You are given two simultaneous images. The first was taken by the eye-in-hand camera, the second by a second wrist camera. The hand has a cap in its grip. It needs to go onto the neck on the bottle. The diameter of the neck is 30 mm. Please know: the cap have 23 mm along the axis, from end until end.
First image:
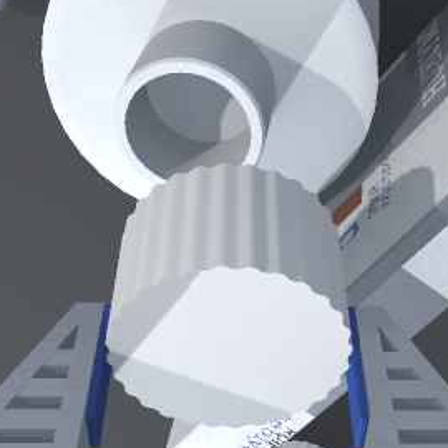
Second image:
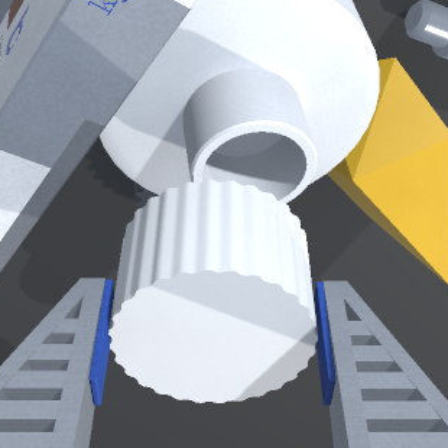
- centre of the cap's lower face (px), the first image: (231, 250)
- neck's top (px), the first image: (187, 132)
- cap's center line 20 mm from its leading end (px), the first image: (230, 339)
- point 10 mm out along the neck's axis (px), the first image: (177, 157)
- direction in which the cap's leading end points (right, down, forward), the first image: [-0.03, -0.66, 0.75]
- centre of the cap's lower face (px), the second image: (215, 251)
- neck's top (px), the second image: (254, 171)
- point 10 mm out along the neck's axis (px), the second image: (262, 203)
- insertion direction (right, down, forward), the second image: [-0.17, -0.73, 0.66]
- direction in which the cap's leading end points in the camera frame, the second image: [-0.03, -0.66, 0.75]
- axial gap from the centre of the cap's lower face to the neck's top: 27.9 mm
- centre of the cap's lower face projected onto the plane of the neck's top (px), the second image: (200, 155)
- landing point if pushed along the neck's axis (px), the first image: (252, 166)
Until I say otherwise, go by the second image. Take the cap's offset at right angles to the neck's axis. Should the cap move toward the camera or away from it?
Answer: away
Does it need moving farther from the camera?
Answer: Yes.
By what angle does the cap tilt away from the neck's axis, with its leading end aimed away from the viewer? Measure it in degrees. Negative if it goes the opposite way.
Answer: +8
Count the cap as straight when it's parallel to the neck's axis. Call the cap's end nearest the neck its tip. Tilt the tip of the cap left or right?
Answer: Left
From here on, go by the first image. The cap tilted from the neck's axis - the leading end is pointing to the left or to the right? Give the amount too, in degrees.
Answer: left, 9°
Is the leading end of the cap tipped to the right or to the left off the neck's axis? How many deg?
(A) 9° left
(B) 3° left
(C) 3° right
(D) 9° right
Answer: A
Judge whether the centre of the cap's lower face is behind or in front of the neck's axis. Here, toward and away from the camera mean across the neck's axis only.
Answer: behind
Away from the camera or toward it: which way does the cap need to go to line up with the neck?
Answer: toward
